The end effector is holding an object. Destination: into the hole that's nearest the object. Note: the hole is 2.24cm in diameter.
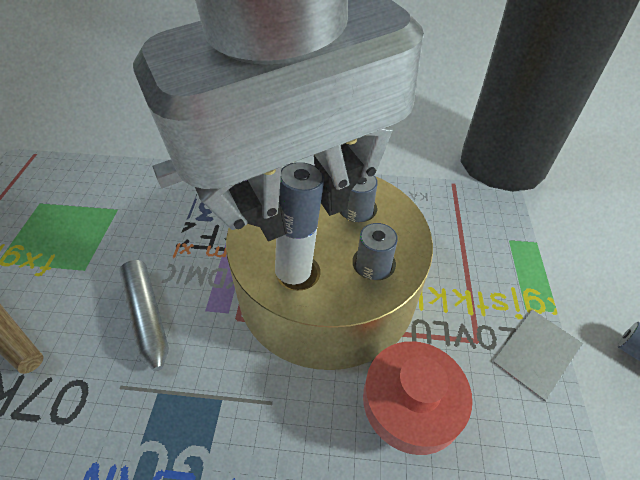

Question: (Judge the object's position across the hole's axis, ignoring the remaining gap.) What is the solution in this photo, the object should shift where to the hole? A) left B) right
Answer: B

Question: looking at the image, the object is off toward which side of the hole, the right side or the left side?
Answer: the left side

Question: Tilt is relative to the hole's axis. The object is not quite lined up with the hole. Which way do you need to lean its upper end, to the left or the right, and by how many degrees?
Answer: To the left, 6°

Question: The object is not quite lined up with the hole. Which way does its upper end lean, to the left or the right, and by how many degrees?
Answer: To the right, 6°

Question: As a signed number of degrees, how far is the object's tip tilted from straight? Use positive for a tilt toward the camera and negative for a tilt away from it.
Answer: +3°

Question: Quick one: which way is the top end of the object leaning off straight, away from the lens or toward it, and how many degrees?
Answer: Away from the lens, 3°
